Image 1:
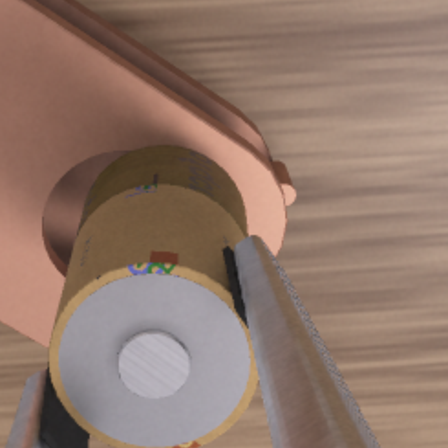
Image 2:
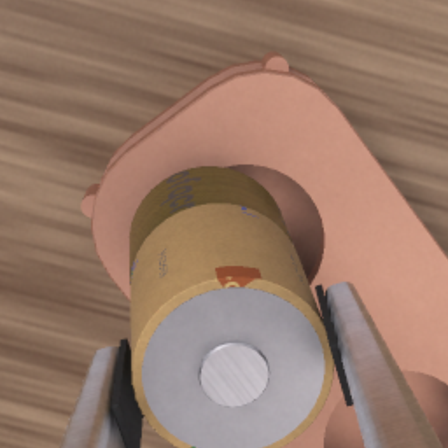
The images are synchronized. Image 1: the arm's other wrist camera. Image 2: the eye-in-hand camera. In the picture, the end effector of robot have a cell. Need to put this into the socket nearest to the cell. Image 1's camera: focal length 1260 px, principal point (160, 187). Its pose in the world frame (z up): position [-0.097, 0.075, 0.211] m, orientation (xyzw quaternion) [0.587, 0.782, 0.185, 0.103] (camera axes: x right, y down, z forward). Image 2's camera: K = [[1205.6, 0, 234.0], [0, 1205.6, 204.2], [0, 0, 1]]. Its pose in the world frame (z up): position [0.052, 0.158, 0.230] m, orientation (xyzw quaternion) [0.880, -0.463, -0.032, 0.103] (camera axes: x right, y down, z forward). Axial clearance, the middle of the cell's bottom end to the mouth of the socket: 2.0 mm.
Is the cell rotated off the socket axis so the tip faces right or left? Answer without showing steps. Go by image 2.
left

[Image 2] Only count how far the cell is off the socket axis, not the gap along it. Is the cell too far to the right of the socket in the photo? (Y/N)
N

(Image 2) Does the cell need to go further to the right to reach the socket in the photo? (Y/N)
Y

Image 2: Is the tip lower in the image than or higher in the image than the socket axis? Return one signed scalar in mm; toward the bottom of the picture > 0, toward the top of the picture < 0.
-1

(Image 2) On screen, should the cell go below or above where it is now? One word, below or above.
below

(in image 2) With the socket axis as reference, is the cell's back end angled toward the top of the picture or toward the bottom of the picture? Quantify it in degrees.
down, 7 degrees

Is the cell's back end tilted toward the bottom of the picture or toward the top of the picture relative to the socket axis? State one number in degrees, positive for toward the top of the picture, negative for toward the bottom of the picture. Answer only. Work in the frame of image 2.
-7
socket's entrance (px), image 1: (125, 227)
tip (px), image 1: (164, 223)
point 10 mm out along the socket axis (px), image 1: (126, 249)
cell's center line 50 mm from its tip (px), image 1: (156, 331)
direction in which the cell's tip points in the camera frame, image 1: [0.03, -0.32, 0.95]
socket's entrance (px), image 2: (245, 242)
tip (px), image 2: (207, 241)
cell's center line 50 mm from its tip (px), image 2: (228, 343)
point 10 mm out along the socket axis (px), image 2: (247, 254)
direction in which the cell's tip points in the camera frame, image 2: [-0.09, -0.32, 0.94]
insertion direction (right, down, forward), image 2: [-0.04, -0.21, 0.98]
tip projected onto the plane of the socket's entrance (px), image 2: (207, 238)
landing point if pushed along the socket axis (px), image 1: (163, 219)
